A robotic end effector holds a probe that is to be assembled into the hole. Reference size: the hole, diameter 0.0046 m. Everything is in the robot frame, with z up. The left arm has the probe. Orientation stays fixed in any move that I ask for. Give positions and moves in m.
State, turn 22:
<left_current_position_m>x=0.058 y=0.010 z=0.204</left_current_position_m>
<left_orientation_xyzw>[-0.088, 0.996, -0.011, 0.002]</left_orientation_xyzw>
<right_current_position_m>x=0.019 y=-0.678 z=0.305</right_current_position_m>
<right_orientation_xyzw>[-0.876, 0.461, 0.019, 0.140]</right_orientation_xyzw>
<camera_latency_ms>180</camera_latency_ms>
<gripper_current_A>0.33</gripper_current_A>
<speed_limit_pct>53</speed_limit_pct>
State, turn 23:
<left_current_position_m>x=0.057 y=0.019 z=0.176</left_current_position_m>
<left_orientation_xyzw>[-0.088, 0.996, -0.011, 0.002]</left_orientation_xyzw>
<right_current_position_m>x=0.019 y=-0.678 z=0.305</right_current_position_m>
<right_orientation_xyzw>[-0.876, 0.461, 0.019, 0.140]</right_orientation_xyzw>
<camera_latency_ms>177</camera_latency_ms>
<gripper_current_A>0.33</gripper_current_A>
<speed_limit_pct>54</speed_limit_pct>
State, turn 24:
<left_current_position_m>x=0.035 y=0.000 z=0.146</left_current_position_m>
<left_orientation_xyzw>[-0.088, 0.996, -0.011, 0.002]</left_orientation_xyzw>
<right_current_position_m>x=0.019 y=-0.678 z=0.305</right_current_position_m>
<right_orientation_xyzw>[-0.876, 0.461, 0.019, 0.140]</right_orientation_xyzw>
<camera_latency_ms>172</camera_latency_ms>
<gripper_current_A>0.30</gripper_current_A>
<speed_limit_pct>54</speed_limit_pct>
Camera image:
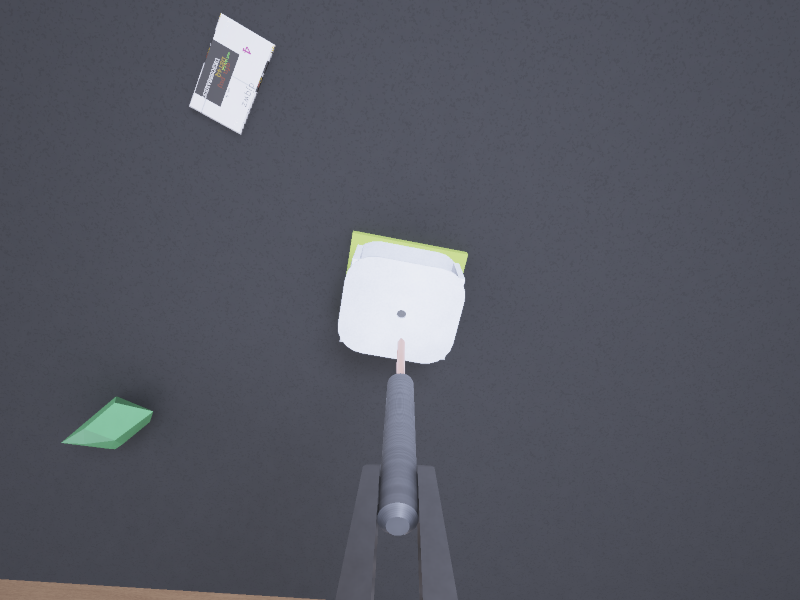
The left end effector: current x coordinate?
0.035 m

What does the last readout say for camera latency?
172 ms

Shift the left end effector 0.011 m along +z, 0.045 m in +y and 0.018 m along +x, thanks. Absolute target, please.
x=0.053 y=0.045 z=0.157
